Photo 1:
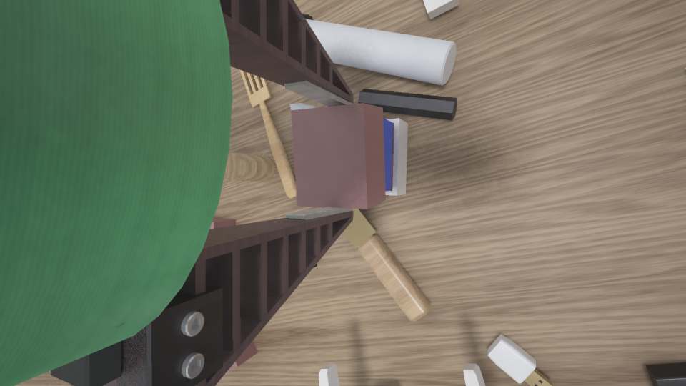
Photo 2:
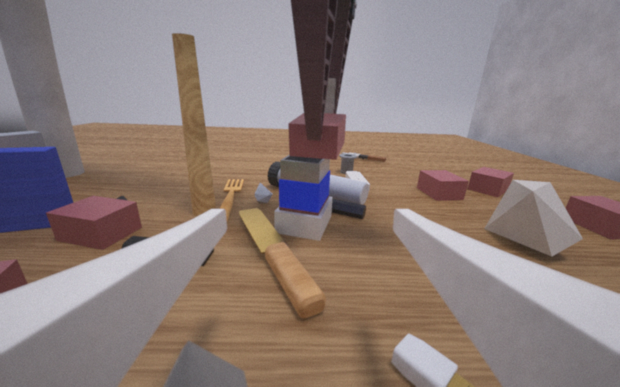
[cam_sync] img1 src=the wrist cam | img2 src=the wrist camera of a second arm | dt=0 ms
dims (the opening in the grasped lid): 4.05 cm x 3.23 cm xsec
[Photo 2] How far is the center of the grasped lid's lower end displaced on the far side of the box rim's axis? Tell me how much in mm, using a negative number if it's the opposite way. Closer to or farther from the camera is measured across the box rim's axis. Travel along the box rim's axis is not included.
-4.6
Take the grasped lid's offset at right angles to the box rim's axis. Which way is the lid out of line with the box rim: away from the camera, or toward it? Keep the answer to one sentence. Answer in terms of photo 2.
It is out of line toward the camera.
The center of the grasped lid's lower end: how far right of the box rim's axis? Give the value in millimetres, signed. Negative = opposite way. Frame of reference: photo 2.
9.2
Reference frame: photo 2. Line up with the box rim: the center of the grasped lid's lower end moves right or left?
left
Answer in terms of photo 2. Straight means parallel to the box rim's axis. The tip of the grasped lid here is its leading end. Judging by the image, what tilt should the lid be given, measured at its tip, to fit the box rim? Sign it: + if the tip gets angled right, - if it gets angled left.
-2°
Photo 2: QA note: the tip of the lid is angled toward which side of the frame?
Right
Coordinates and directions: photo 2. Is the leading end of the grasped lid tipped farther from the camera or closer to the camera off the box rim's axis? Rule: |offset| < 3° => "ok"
farther
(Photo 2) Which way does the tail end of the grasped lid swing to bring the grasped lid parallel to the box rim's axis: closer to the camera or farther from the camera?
farther
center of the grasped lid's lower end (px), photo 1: (350,155)
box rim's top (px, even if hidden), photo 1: (339,152)
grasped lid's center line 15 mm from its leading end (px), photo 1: (336,157)
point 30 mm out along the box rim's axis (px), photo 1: (308,147)
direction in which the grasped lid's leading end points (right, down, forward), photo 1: [0.42, -0.13, 0.90]
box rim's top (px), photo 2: (307,156)
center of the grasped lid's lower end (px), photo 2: (318,149)
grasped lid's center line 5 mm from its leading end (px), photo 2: (319,142)
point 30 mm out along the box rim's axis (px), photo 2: (308,117)
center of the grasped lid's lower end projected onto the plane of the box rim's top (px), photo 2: (318,158)
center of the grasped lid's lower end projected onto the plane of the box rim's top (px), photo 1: (357,156)
